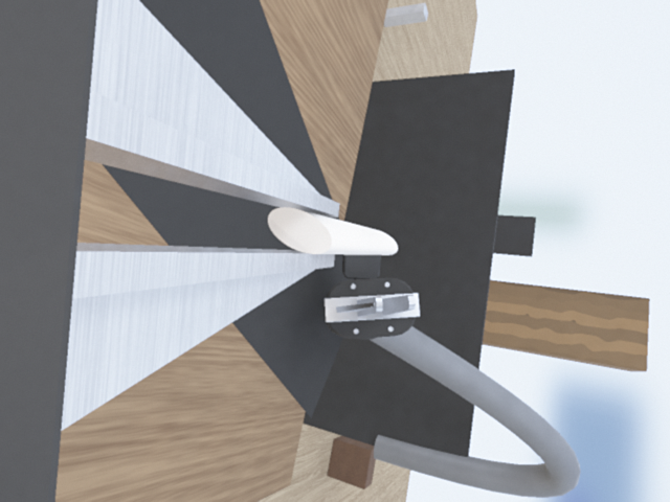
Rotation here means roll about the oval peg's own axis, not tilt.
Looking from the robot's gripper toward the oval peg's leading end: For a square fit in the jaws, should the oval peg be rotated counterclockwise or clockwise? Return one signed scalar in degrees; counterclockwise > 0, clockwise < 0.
20

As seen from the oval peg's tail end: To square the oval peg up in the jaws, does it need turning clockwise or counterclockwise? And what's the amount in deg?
counterclockwise, 20 degrees
